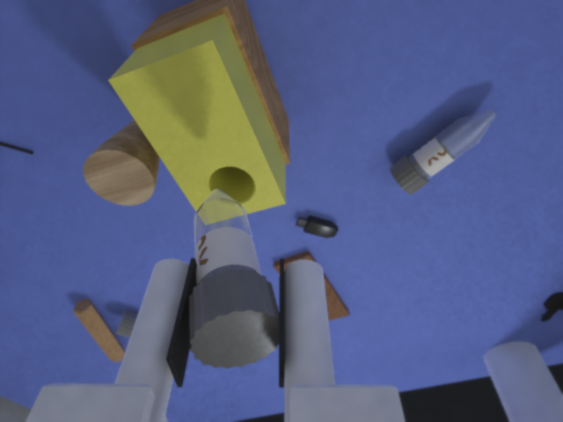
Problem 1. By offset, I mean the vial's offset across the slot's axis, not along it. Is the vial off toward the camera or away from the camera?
toward the camera
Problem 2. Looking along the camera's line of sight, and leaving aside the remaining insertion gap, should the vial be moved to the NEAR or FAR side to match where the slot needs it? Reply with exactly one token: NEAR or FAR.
FAR
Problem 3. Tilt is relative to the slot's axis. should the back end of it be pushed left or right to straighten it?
left
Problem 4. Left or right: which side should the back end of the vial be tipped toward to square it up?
Left
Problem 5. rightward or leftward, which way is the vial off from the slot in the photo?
leftward
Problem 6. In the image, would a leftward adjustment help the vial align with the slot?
No
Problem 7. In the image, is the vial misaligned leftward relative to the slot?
Yes
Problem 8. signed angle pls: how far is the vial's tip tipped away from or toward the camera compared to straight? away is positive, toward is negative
+7°
